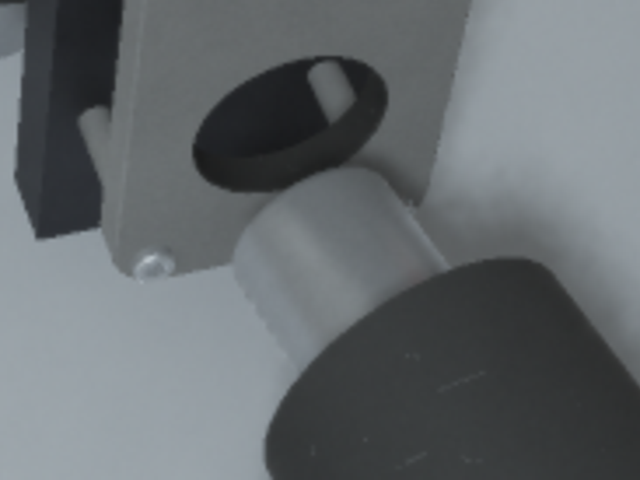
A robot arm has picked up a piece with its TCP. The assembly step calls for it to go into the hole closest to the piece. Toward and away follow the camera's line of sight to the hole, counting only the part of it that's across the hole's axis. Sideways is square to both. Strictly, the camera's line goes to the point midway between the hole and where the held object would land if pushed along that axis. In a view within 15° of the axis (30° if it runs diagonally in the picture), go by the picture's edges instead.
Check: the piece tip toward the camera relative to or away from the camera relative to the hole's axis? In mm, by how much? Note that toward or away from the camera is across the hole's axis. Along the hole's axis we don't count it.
away, 2.3 mm
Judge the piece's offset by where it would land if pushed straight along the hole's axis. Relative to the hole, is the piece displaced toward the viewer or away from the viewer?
Away from the viewer
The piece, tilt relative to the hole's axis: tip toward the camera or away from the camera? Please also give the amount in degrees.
toward, 4.1°
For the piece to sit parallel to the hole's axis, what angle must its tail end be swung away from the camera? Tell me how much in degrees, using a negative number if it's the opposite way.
-4.1
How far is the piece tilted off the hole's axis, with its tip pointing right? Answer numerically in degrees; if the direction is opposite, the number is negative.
-9.8
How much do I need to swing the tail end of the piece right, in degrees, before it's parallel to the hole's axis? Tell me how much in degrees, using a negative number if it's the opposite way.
-9.8
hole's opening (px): (290, 126)
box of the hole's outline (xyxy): [195, 58, 385, 191]
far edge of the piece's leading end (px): (323, 264)
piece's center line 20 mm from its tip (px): (393, 348)
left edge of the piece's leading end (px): (235, 273)
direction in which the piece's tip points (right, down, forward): [-0.43, -0.61, 0.67]
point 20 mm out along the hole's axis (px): (348, 249)
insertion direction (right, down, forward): [-0.25, -0.65, 0.72]
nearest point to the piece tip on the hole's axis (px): (328, 206)
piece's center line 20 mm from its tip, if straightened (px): (366, 356)
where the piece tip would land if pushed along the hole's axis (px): (270, 146)
